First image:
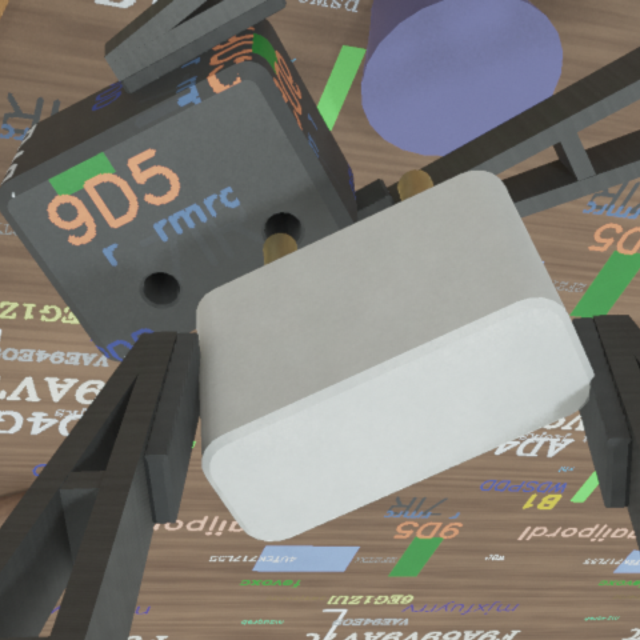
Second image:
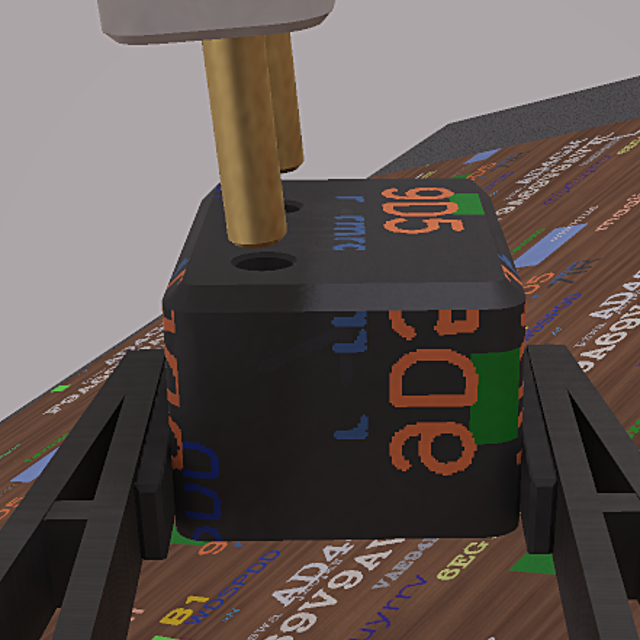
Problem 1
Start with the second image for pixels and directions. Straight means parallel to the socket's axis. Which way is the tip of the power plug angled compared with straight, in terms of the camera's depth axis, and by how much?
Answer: Away from the camera, 3°
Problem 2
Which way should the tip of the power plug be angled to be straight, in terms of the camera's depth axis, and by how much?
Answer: Toward the camera, 3°
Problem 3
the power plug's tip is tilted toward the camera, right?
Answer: no
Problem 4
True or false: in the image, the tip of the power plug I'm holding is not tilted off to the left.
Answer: True
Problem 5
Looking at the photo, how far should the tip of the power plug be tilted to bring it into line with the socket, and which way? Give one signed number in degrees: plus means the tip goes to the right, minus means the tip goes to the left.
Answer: -5°
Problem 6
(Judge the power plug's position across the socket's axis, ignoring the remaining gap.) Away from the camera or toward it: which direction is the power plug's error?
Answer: Toward the camera.
